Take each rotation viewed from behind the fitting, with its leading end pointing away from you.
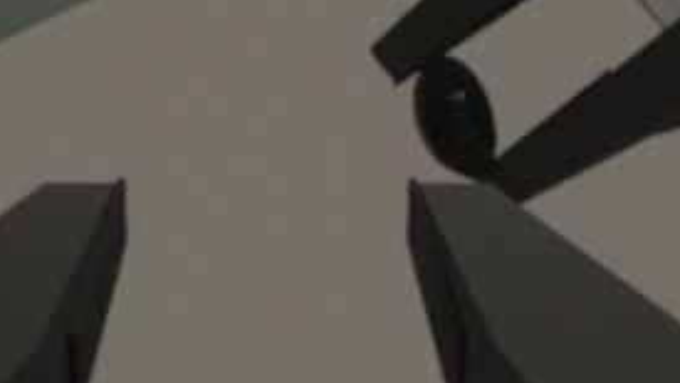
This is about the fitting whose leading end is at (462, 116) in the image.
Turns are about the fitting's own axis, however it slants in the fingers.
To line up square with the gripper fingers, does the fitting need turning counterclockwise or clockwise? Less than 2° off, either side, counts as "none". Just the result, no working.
Clockwise
